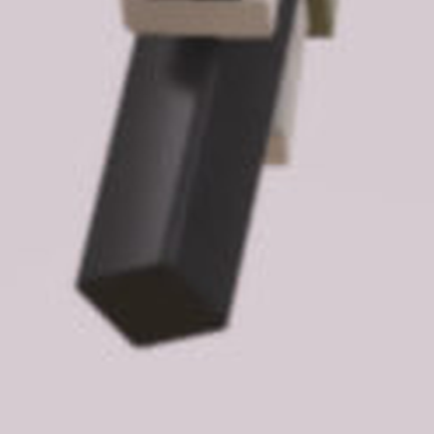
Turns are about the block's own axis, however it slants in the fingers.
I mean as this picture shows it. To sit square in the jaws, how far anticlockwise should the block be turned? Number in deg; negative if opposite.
-28
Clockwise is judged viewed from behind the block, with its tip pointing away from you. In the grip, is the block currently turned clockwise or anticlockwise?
Clockwise
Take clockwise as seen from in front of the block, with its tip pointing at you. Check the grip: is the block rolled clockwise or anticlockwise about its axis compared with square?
Anticlockwise
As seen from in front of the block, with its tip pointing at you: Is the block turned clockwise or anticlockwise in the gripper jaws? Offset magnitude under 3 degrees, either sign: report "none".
Anticlockwise
